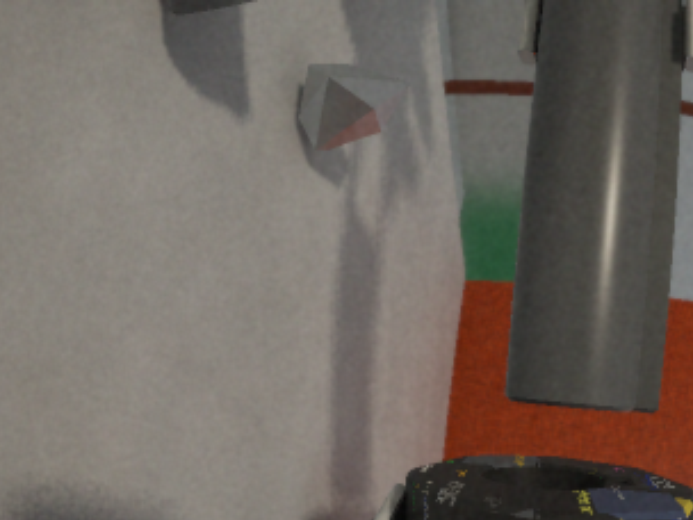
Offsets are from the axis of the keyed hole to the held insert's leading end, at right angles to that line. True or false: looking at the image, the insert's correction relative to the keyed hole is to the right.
False
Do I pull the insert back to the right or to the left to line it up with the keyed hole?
left
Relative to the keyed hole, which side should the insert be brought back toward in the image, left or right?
Left
